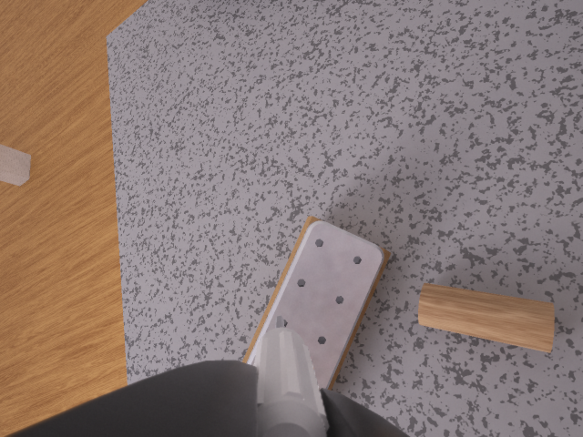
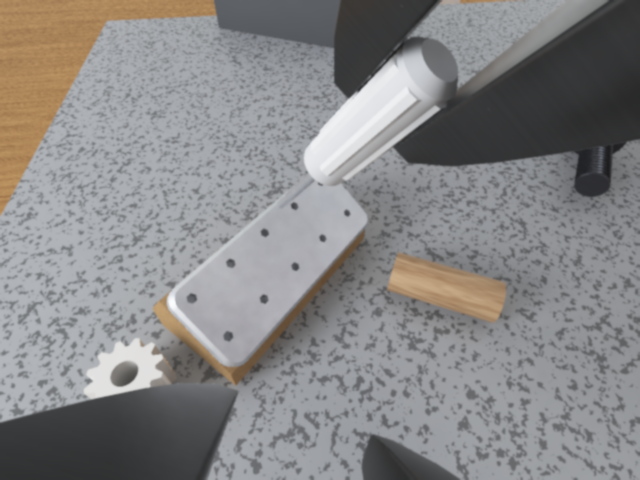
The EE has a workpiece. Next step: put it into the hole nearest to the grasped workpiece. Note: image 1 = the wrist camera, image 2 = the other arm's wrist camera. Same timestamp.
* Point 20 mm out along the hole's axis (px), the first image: (284, 335)

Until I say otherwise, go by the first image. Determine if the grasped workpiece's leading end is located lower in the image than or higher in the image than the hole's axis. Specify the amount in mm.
Higher, 7.3 mm

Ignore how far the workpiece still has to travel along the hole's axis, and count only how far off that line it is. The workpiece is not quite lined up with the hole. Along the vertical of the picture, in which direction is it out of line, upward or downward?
Upward
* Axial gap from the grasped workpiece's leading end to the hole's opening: 19.4 mm

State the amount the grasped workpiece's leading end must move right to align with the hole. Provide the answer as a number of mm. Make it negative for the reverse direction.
2.2
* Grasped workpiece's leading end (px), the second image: (280, 204)
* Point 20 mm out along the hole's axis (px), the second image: (280, 220)
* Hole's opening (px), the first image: (283, 323)
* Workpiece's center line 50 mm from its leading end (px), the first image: (281, 359)
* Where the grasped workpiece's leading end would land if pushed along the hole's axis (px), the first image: (279, 309)
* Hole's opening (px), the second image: (264, 232)

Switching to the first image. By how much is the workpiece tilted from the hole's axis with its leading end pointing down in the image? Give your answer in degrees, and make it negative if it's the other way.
0
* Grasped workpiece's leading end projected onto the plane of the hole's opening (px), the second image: (265, 218)
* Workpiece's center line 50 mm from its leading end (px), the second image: (336, 154)

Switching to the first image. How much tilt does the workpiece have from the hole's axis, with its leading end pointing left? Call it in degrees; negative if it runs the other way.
0

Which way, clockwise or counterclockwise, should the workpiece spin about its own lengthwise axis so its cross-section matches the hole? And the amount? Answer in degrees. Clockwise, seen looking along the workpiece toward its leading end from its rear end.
Hard to tell from this view: probably between 22° clockwise and 8° counterclockwise. A closer look or another angle would help.
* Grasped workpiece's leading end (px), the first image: (279, 319)
